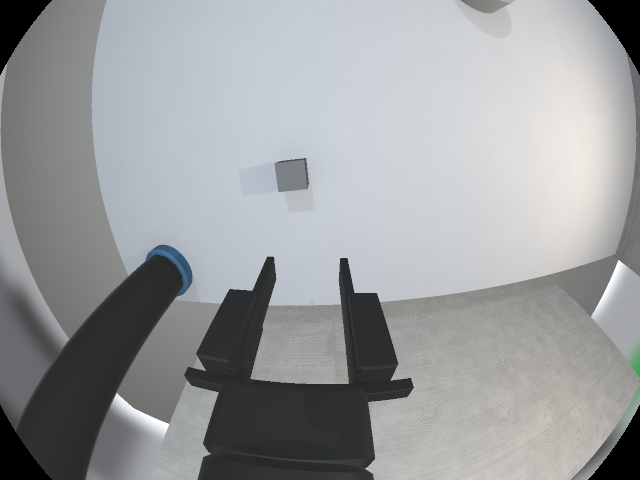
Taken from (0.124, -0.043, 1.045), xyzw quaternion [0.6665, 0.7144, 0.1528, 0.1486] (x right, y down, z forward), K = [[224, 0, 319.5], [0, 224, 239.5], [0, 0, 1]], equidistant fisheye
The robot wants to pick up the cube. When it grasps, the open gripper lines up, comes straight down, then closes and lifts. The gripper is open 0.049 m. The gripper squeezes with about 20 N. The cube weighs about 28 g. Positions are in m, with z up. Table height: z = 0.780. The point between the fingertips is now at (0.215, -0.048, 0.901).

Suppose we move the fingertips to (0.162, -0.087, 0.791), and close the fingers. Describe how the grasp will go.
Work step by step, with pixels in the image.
Open fingertips: (260, 176) and (302, 175)
Their height above the table: 0.011 m
Way in: a finger hits the cube at (301, 187).
Answer: A finger hits the cube on the way in.
